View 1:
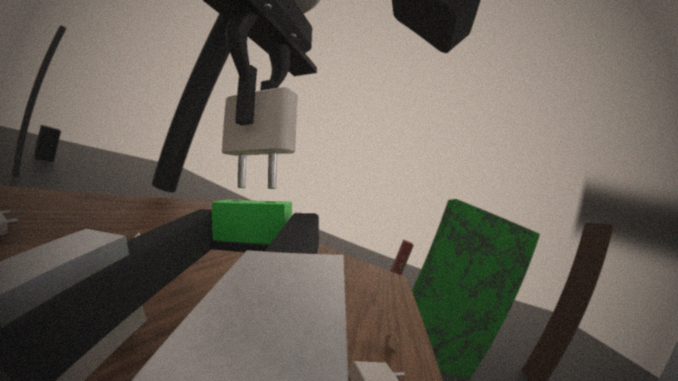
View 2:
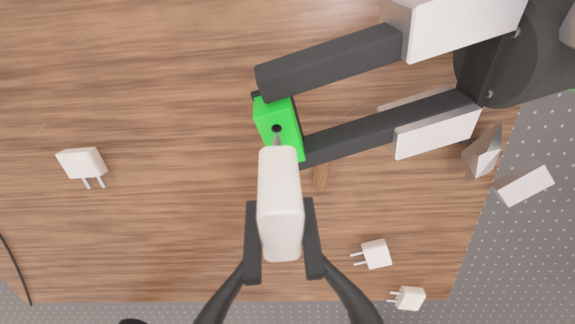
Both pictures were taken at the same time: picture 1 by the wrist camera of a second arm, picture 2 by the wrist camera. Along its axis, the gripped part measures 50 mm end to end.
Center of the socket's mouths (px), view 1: (252, 201)
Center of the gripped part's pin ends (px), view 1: (256, 188)
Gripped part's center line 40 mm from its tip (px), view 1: (259, 112)
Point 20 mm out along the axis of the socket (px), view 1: (253, 162)
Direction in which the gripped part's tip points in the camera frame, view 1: [-0.02, 1.00, 0.03]
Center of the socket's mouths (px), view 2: (281, 141)
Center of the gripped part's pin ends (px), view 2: (277, 149)
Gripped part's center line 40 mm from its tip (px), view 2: (280, 218)
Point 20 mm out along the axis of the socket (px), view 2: (283, 169)
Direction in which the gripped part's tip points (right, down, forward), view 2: [-0.07, -0.72, 0.69]
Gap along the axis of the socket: 0.0067 m
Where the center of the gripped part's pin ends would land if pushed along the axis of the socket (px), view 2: (277, 141)
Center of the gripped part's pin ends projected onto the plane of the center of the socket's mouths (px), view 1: (256, 201)
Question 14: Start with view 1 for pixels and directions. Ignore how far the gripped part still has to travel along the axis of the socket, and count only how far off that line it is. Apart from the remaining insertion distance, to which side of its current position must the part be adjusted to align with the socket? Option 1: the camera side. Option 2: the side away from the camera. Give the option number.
1
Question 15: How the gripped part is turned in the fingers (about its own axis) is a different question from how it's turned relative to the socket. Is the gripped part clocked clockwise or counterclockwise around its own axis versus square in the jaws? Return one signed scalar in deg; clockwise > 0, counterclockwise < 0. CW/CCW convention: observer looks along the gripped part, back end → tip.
0
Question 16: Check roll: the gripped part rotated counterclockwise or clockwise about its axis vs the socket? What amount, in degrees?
Clockwise, 15°
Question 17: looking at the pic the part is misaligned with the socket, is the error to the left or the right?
to the right
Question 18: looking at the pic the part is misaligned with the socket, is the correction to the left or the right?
to the left
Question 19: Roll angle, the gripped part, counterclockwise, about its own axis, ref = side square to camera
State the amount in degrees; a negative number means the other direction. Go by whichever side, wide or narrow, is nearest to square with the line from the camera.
-33
